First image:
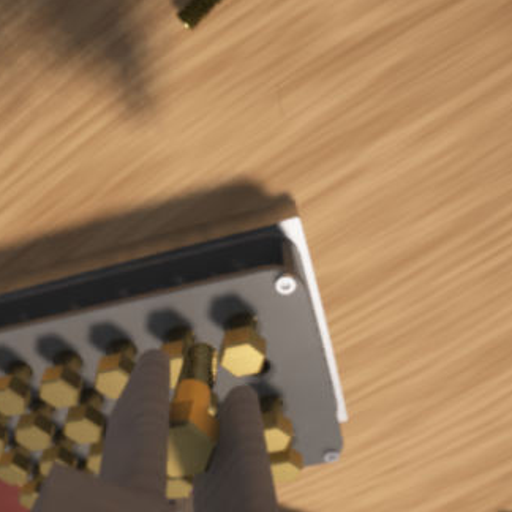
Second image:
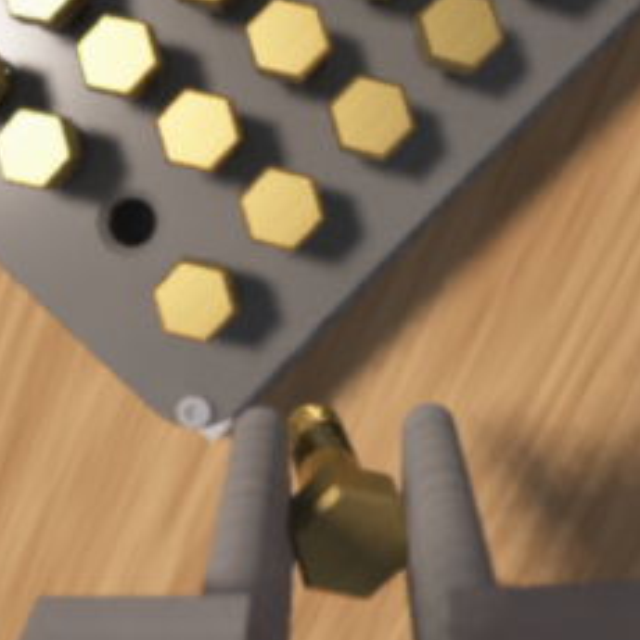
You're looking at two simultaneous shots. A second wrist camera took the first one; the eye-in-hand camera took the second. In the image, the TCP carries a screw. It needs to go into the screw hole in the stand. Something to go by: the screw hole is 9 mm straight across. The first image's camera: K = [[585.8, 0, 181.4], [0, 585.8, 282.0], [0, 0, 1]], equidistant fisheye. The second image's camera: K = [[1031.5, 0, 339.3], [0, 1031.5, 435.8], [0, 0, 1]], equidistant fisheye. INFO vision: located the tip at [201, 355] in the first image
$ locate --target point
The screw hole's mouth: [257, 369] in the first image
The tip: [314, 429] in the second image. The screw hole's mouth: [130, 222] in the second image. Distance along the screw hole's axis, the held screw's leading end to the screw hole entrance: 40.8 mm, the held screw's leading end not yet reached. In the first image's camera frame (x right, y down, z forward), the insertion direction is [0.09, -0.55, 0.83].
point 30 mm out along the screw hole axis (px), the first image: [258, 438]
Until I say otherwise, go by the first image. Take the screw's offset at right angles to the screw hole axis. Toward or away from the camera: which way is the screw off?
Toward the camera
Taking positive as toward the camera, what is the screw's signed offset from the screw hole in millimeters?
+40.5 mm
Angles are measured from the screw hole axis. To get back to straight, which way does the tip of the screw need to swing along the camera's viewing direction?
Toward the camera
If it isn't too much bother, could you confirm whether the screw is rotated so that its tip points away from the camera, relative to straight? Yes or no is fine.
Yes
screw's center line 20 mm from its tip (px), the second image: [333, 488]
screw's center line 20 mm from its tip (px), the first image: [190, 404]
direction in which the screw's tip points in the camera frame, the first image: [0.14, -0.38, 0.92]
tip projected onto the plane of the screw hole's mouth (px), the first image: [210, 262]
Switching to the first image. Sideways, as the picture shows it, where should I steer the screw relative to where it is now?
Further right
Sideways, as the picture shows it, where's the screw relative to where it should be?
Too far left
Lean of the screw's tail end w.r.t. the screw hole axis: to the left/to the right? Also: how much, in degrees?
3° left
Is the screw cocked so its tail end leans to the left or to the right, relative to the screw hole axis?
left
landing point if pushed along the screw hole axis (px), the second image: [320, 381]
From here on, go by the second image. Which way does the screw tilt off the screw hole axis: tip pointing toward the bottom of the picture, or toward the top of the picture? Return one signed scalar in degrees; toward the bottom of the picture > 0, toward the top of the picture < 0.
-9
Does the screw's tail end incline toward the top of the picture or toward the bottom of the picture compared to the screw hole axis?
down
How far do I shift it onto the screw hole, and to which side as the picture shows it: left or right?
32.9 mm to the left
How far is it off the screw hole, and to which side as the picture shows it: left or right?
32.9 mm to the right
